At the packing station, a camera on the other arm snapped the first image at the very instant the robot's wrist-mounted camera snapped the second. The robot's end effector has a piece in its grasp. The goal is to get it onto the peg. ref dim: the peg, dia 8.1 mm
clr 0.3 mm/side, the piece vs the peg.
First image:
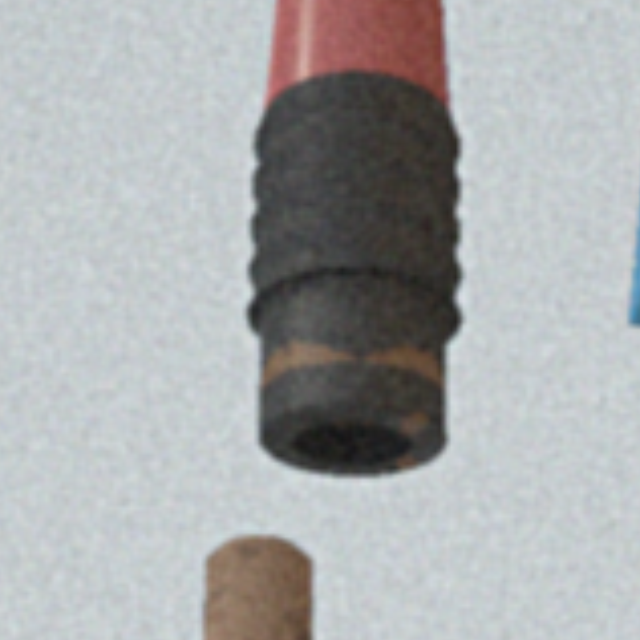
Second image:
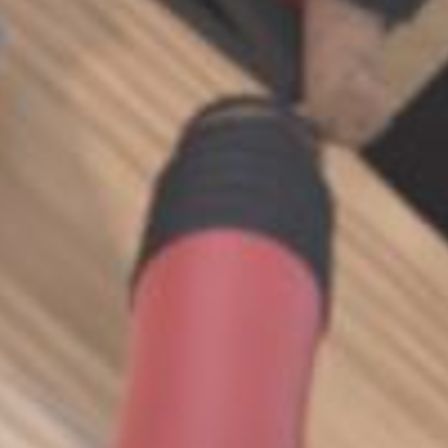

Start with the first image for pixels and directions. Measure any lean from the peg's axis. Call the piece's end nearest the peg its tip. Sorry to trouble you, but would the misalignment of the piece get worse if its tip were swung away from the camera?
Yes

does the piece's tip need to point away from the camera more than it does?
no

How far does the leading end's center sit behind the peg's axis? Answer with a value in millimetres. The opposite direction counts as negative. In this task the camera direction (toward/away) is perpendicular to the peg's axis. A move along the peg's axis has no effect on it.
-6.6

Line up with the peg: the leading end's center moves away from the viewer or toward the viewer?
away

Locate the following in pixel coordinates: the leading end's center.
(352, 445)

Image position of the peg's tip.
(260, 548)

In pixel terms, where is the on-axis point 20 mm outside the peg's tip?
(267, 311)

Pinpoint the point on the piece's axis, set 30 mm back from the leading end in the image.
(358, 84)

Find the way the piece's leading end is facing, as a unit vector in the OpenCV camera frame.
[-0.01, 0.96, -0.28]

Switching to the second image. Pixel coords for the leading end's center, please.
(250, 161)

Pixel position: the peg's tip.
(348, 114)

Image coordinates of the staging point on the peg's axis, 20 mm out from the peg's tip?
(355, 223)

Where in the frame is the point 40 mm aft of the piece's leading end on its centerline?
(213, 417)

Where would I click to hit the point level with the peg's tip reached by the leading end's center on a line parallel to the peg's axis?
(251, 133)

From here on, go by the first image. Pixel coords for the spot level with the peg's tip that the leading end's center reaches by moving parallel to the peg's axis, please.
(351, 516)

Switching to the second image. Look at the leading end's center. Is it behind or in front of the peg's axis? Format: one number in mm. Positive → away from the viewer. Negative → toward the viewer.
1.9

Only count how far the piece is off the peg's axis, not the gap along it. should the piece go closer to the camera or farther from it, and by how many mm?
closer to the camera, 1.9 mm
